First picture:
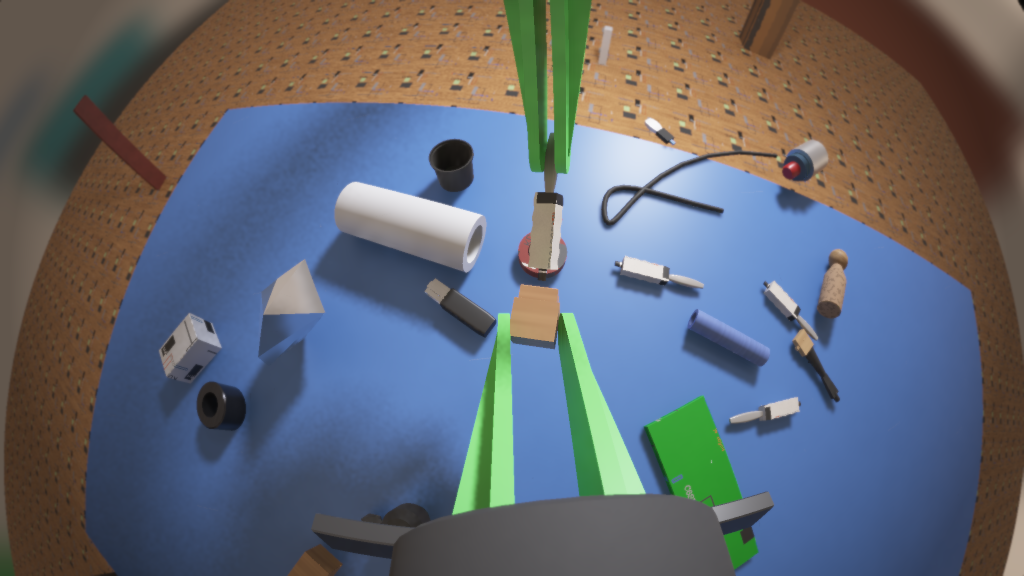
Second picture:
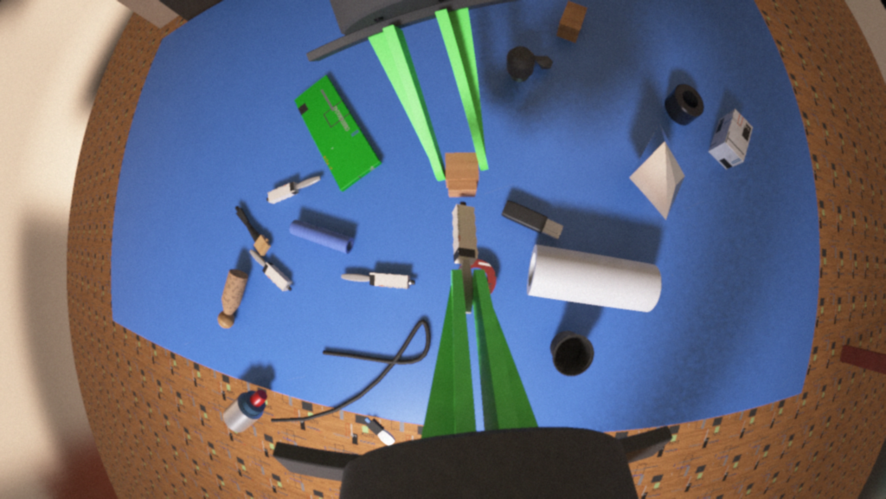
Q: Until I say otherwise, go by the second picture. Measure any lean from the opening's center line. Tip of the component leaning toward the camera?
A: No
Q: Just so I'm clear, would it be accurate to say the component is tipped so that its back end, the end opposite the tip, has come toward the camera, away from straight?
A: Yes
